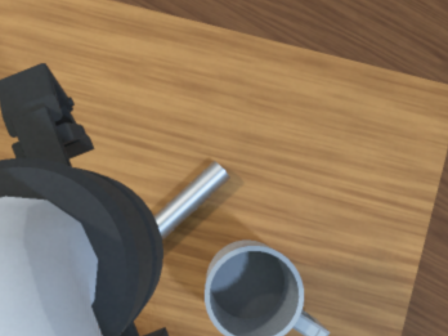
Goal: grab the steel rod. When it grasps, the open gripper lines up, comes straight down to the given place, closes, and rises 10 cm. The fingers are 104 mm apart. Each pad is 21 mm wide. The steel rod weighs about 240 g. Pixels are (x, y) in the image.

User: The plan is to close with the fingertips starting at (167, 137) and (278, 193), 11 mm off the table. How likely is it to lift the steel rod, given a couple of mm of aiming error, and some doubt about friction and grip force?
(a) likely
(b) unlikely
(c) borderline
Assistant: c
